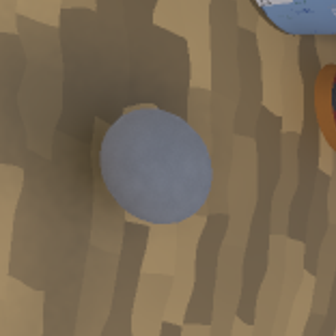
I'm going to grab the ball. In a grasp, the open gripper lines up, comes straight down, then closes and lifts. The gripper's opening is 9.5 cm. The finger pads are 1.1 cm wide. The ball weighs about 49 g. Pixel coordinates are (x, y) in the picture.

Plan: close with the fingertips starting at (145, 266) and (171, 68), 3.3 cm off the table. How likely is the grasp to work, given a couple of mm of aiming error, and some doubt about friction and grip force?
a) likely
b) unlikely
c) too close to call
a
